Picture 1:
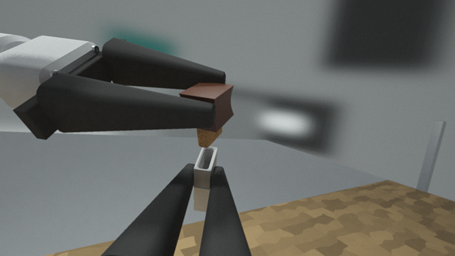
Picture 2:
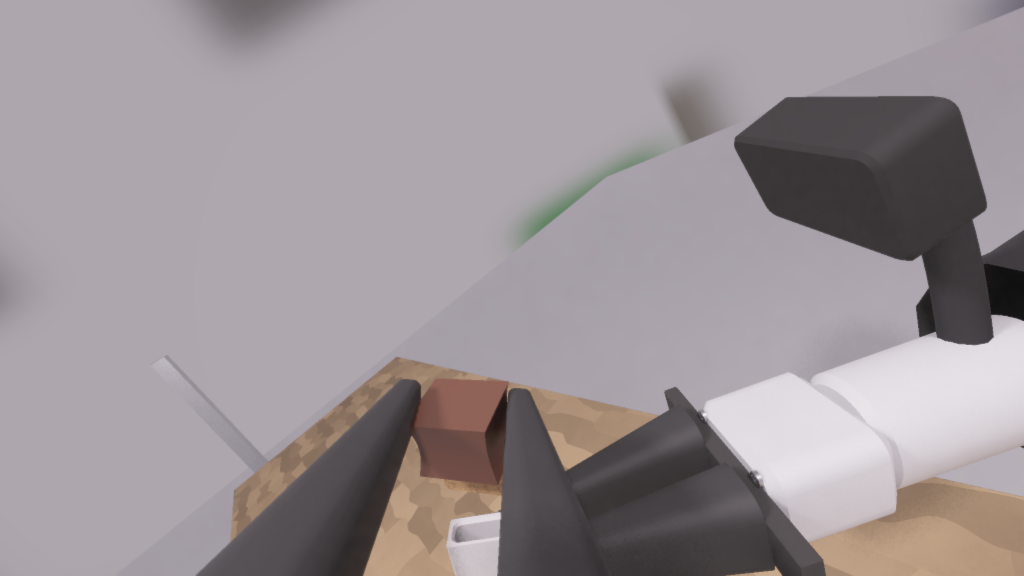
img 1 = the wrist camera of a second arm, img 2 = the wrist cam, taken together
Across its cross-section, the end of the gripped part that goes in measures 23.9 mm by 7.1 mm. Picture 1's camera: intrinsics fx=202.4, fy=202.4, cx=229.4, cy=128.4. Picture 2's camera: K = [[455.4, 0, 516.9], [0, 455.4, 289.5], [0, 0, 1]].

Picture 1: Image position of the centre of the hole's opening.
(206, 157)
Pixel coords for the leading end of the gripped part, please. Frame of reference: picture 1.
(211, 138)
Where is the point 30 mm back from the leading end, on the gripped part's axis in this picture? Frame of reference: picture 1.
(208, 96)
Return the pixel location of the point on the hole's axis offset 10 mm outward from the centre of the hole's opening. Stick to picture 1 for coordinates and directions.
(207, 145)
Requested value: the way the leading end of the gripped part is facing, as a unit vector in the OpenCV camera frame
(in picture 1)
[0.01, 0.87, 0.49]
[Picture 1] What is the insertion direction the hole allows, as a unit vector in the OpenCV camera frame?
[-0.09, 0.87, 0.48]
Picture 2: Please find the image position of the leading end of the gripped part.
(479, 484)
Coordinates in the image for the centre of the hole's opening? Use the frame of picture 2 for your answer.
(488, 527)
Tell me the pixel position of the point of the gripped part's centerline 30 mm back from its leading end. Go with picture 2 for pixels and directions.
(461, 414)
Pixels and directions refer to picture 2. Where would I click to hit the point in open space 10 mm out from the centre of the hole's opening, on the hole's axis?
(482, 504)
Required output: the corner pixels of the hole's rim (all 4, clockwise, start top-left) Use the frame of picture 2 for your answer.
(455, 523), (523, 513), (523, 530), (453, 541)
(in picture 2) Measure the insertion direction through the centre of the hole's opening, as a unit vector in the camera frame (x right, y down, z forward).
[0.18, 0.93, 0.32]
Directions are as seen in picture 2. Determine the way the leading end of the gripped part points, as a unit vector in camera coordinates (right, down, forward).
[0.16, 0.90, 0.41]
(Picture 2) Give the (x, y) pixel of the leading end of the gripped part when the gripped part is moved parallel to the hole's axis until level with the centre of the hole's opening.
(489, 521)
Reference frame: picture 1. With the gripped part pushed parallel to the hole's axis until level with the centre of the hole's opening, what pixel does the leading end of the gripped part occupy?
(210, 157)
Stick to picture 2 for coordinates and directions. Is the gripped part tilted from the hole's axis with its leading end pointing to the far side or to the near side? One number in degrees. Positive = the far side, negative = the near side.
5.8
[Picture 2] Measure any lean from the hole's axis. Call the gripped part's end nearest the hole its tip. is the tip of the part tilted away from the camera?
yes
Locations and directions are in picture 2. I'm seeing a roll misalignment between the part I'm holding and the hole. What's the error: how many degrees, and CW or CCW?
17.5° CW
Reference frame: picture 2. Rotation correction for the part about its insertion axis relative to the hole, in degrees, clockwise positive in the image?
-17.5
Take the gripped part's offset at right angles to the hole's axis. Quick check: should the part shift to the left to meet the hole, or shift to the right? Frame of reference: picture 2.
It should shift to the left.
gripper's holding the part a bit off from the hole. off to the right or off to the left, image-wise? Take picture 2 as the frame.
to the right
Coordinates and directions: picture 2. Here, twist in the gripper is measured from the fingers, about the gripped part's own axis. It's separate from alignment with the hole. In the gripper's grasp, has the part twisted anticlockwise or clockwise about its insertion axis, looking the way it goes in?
Clockwise
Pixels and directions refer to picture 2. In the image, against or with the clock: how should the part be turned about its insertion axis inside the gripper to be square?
against the clock
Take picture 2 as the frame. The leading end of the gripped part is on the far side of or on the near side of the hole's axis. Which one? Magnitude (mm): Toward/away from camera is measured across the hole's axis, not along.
far side, 2.4 mm
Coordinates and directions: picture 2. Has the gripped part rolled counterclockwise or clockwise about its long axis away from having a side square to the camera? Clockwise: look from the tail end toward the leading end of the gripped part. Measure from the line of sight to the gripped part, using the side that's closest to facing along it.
clockwise
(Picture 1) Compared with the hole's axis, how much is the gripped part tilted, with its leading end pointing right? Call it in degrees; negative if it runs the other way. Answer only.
5.9
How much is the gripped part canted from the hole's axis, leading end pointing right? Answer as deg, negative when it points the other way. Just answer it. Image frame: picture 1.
5.9
